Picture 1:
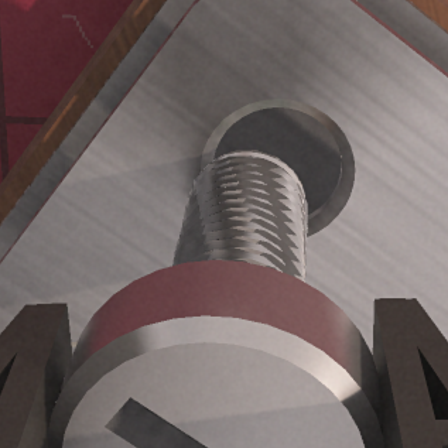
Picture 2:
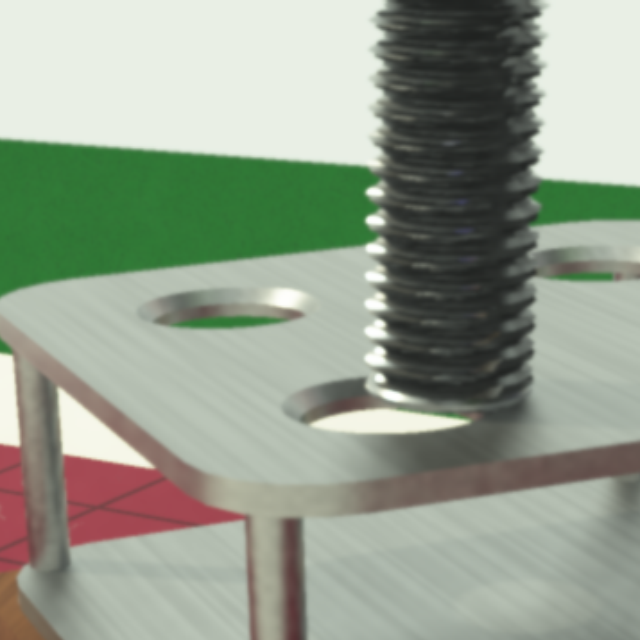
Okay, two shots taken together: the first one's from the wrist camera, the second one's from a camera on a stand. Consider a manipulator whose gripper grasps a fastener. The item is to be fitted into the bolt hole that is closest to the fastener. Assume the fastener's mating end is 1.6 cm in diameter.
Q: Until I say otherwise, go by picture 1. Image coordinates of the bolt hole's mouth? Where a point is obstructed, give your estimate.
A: (277, 173)
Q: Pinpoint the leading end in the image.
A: (248, 203)
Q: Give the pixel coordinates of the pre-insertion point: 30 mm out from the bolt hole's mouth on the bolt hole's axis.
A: (280, 279)
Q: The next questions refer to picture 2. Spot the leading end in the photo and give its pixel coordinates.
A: (449, 391)
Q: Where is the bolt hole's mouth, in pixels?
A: (391, 402)
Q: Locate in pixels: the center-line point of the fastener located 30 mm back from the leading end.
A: (457, 63)
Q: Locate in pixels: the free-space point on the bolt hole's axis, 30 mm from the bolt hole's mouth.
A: (384, 72)
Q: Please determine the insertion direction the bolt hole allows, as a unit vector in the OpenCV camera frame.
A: [0.04, 0.93, 0.36]
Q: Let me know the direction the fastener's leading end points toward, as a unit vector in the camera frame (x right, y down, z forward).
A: [0.01, 0.93, 0.38]
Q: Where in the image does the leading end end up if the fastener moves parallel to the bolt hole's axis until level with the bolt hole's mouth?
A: (449, 396)
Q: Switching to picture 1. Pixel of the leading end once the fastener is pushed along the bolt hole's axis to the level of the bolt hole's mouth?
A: (248, 202)
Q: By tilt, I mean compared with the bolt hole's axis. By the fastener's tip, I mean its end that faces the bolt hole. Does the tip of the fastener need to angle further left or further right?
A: Further left
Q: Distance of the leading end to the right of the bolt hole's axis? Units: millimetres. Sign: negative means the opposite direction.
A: -3.9
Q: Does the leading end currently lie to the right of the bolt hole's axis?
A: no
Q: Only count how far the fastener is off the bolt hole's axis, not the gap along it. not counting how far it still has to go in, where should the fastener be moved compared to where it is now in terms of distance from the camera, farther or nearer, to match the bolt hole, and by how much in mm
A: nearer, 4.1 mm
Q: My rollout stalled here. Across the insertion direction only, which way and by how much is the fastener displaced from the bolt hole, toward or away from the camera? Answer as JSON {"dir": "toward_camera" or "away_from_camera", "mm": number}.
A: {"dir": "away_from_camera", "mm": 4.1}
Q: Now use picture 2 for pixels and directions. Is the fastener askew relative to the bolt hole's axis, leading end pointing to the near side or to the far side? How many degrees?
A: far side, 1 deg
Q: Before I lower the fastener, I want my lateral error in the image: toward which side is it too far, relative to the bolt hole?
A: The right.
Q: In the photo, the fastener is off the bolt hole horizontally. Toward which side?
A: The right side
